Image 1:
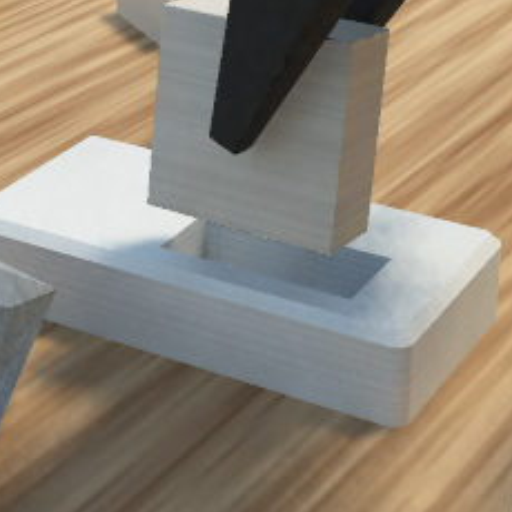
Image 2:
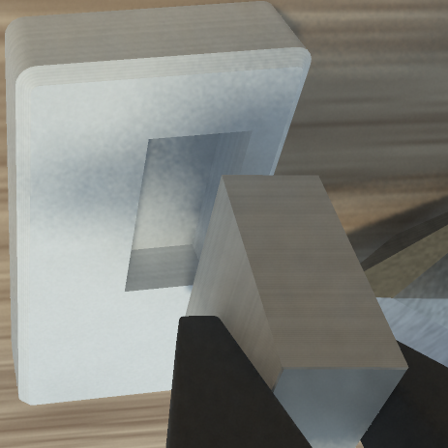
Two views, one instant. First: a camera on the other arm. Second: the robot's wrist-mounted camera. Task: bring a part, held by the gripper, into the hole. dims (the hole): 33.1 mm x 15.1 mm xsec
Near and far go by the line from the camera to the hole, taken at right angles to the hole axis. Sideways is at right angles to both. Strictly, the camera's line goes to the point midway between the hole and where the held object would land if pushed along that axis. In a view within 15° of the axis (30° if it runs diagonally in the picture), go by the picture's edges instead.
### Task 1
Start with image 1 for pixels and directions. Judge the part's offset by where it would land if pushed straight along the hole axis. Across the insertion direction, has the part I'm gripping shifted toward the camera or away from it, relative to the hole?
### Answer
It has shifted toward the camera.
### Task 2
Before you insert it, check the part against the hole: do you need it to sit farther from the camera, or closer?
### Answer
Farther
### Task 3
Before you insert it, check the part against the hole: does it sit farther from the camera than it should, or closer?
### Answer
Closer
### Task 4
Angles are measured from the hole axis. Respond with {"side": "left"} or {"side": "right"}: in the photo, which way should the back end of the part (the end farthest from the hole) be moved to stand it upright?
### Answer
{"side": "left"}
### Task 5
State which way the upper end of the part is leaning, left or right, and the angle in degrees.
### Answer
Right, 4 degrees
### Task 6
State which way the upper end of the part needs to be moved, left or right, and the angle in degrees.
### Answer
Left, 4 degrees
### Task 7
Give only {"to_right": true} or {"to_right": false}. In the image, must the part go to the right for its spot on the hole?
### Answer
{"to_right": true}
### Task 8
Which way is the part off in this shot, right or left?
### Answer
It's off to the left.
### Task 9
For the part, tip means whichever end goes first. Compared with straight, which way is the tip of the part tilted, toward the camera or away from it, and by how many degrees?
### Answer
Toward the camera, 6°
